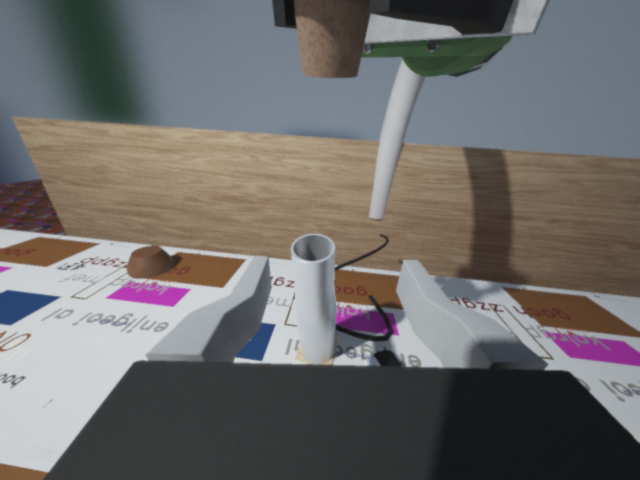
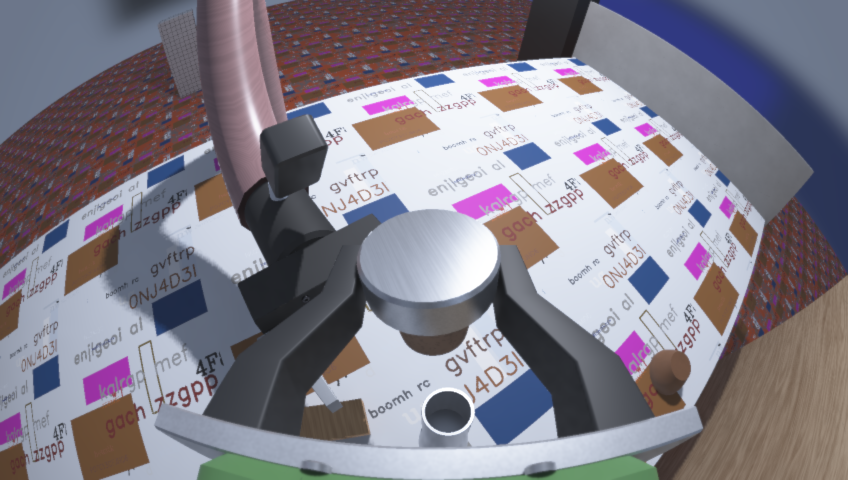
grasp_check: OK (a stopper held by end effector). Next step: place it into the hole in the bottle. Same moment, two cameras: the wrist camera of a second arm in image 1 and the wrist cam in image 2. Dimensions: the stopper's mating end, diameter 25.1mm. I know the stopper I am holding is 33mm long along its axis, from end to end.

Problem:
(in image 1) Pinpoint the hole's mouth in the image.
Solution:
(313, 247)
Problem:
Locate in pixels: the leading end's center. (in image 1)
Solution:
(329, 74)
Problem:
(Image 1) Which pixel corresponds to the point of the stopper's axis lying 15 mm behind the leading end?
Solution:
(332, 20)
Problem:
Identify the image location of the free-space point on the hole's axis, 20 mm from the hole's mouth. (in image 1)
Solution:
(312, 221)
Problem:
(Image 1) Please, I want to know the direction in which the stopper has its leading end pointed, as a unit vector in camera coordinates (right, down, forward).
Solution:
[-0.02, 0.75, 0.67]
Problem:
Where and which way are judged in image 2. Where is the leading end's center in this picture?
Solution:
(434, 326)
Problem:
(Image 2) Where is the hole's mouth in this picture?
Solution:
(448, 411)
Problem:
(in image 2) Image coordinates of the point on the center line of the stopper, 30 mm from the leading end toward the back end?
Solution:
(428, 257)
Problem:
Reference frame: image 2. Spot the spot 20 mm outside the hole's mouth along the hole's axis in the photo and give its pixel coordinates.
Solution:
(450, 398)
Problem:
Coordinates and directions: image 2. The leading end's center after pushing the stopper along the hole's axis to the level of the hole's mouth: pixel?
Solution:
(431, 418)
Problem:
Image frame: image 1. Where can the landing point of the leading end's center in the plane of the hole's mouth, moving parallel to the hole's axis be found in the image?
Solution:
(327, 249)
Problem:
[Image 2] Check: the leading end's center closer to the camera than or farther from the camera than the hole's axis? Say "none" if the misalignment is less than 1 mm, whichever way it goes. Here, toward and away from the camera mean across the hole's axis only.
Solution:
Closer
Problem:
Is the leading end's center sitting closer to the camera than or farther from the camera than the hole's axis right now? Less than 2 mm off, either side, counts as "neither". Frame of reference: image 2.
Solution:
Closer
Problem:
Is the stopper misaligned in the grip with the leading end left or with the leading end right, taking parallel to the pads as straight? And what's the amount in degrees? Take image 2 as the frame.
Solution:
Right, 3 deg
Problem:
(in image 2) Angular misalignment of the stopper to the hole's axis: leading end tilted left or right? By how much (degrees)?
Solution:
Right, 3 deg
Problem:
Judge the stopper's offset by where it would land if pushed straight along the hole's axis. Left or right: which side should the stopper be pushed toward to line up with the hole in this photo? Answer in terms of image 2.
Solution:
right
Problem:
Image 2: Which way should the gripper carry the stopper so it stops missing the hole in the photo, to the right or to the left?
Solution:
It should carry it to the right.
